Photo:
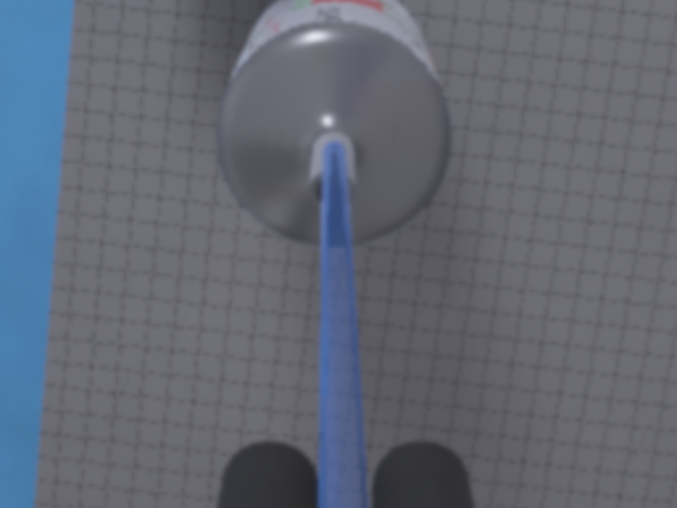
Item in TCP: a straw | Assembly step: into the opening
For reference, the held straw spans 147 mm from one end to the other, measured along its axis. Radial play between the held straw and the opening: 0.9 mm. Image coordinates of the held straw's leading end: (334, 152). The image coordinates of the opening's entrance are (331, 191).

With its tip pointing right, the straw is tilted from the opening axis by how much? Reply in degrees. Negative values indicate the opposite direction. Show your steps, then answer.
Tip at (334, 152)
50 mm back along its center line: (336, 232)
If it were straight, that would be at (331, 232)
The difference has a component of 4.9 px right
At about 6.25 px/mm, that's 4.9 / 6.25 = 0.8 mm
Its back end leans asin(0.8 / 50) = 1° that way, so its tip points left
Answer: -1
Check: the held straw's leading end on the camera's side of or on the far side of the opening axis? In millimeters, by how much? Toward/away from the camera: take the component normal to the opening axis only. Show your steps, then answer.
Tip at (334, 152), opening at (331, 191)
Gap along the axis ≈ 0.1 mm
Pushed straight in, it lands at (334, 152)
Its miss has a component of 39.4 px towards the camera
Scale that way ≈ 4.81 px/mm
Offset = 39.4 / 4.81 = 8.2 mm
Answer: camera's side, 8.2 mm
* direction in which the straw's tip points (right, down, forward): [-0.02, -0.19, 0.98]
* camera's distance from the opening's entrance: 24.9 cm
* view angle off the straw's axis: 15°
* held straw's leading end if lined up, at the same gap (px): (331, 191)
